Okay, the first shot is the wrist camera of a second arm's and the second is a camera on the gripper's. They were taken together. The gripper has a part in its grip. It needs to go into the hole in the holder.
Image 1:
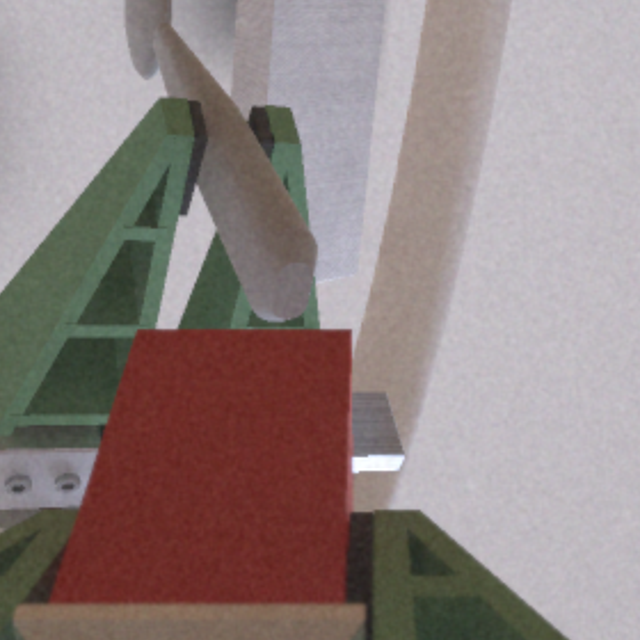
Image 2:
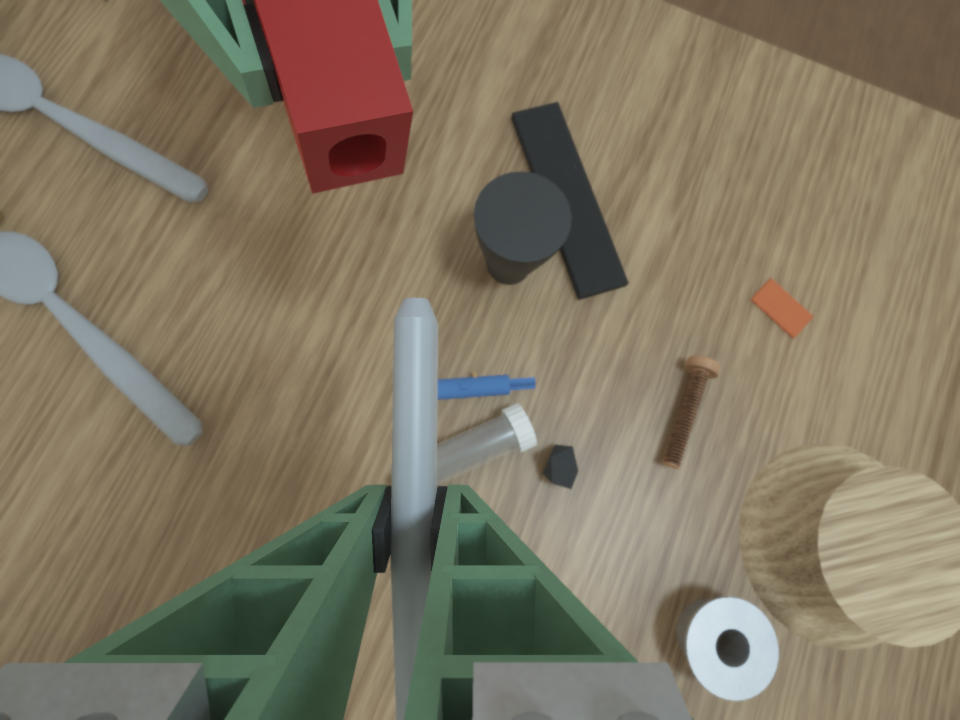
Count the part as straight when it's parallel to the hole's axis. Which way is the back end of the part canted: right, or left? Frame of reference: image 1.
It's canted left.
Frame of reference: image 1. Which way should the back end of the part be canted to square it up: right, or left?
It should be canted right.
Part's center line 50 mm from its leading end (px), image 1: [211, 132]
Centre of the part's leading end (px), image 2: [416, 301]
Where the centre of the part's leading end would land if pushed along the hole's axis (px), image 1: [273, 446]
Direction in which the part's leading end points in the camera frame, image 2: [0.00, -1.00, 0.07]
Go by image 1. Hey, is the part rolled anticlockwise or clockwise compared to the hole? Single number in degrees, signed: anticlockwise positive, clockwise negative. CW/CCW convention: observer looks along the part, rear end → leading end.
12.1
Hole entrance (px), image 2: [357, 156]
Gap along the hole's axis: 30.8 mm
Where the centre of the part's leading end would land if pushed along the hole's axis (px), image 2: [369, 152]
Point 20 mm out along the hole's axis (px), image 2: [388, 253]
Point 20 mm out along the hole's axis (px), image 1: [266, 332]
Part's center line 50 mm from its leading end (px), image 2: [413, 565]
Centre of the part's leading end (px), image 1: [292, 291]
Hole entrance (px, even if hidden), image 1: [250, 439]
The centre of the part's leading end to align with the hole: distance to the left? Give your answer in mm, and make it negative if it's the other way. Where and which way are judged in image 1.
2.4
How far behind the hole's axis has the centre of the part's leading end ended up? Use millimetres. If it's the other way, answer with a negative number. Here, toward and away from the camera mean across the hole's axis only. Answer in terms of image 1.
0.5
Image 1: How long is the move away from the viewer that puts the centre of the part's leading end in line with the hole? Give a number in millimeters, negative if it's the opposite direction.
-0.5
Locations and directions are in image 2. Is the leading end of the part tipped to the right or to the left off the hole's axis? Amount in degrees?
Right, 18.0°
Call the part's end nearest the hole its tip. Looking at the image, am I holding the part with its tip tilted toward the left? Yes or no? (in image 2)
No
